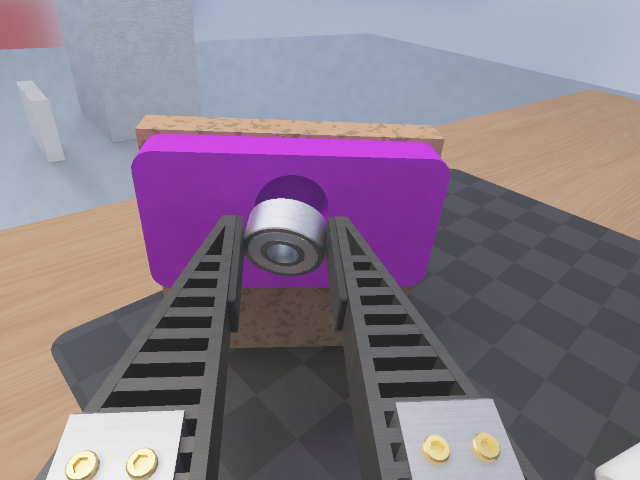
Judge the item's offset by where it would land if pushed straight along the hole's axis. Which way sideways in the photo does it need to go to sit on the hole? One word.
right

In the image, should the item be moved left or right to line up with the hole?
Right

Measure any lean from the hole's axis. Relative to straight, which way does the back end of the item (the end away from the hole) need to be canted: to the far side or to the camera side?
Camera side

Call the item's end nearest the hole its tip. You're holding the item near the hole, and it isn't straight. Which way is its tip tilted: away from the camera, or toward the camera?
toward

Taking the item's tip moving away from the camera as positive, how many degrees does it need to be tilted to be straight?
19°

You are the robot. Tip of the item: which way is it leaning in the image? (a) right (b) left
a

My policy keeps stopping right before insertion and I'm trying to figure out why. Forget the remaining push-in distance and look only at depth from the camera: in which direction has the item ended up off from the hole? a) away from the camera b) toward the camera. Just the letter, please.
b
